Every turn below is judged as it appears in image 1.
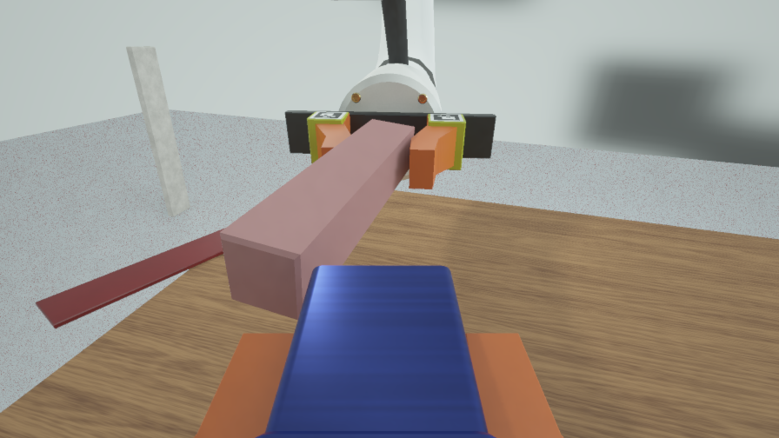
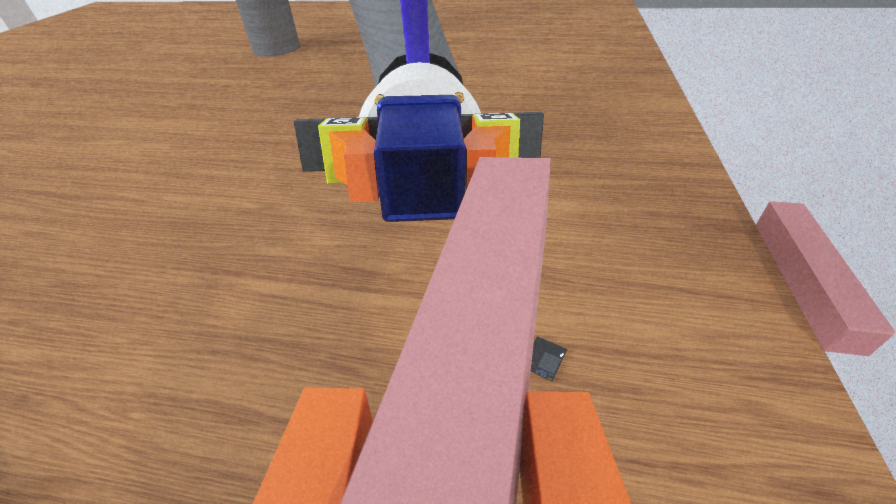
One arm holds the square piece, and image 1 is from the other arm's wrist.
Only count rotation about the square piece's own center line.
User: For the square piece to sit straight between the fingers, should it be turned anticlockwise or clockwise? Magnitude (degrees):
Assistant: Anticlockwise, 5.5°
